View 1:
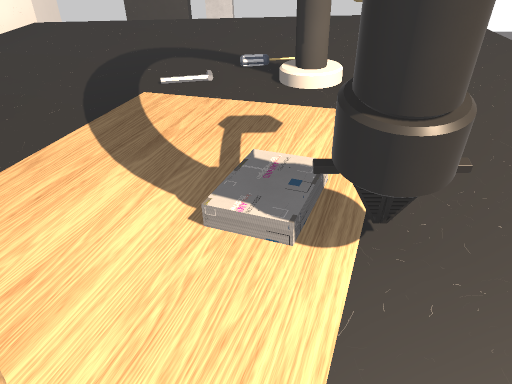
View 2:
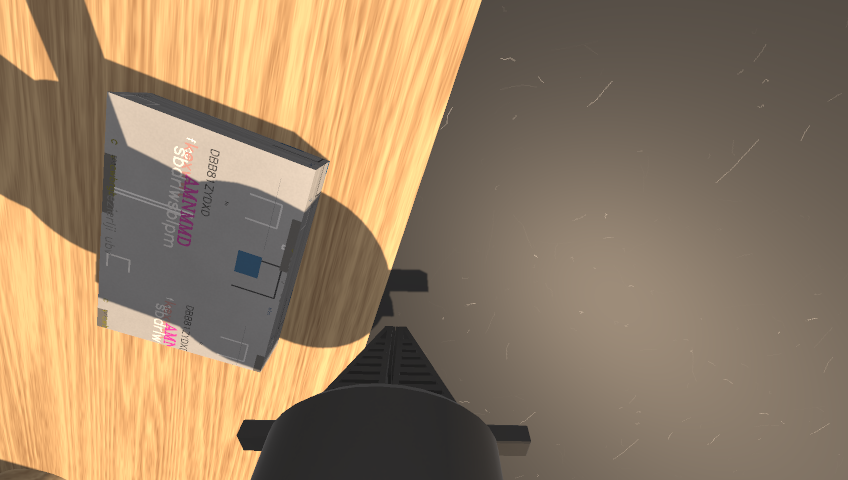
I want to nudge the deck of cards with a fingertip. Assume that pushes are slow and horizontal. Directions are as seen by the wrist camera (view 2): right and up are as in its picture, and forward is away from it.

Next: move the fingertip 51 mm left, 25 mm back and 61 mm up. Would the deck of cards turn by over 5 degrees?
Yes.

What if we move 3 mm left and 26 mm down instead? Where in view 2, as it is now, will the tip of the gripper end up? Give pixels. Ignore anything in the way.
[388, 391]

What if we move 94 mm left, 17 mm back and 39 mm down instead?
[156, 440]
